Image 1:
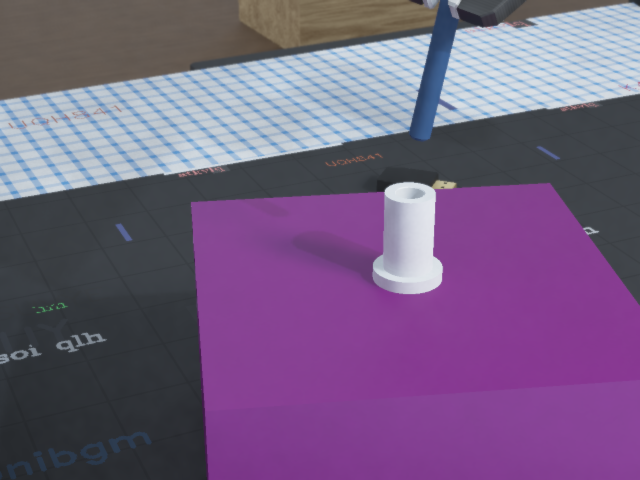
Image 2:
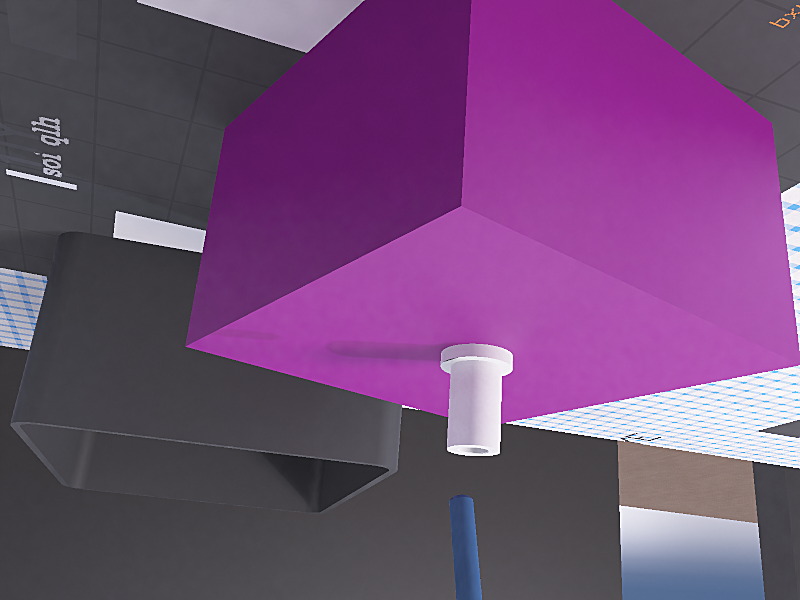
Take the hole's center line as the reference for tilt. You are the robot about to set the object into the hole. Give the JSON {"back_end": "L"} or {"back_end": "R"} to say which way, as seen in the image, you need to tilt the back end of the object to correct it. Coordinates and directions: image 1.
{"back_end": "L"}
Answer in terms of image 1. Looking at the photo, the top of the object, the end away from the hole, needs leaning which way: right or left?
left
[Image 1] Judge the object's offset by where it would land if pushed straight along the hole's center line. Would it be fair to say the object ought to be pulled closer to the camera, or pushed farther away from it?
pulled
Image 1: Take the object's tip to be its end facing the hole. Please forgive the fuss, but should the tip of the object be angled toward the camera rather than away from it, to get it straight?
No
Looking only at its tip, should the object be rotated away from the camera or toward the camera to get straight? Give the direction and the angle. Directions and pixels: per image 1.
Away from the camera, 3°
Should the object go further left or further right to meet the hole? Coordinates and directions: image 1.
left
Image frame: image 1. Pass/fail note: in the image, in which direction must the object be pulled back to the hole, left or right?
Left
